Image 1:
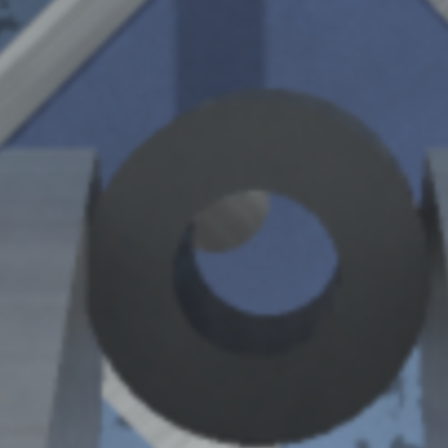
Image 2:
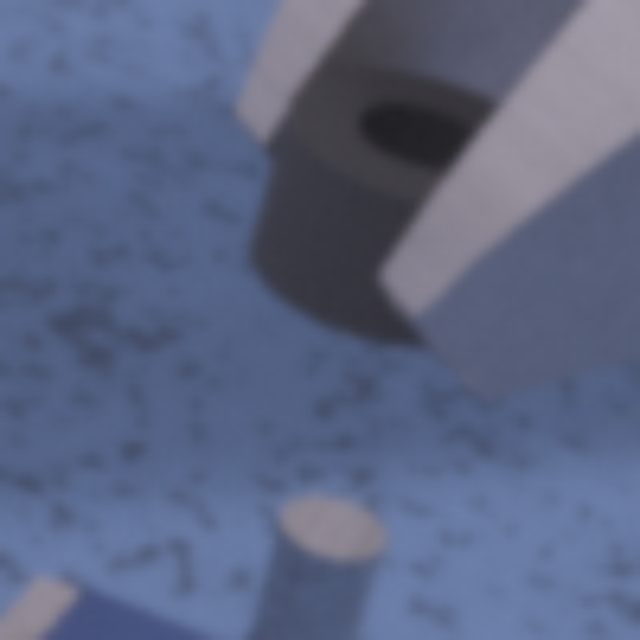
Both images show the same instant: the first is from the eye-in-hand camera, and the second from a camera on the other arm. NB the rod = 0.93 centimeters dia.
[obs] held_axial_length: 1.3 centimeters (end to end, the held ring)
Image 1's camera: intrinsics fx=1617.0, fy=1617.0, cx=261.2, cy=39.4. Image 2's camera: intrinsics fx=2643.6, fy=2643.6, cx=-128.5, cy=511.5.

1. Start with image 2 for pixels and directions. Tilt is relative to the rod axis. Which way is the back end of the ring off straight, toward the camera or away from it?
Toward the camera, by 3°.
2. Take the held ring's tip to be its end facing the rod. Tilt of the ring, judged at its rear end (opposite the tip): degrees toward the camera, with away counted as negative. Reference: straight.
3°
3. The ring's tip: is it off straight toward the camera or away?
Away, by 3°.
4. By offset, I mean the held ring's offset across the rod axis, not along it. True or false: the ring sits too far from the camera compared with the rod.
True
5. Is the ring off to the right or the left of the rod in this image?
The left
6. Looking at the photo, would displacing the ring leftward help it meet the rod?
No
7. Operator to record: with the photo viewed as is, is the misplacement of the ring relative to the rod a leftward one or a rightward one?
Leftward
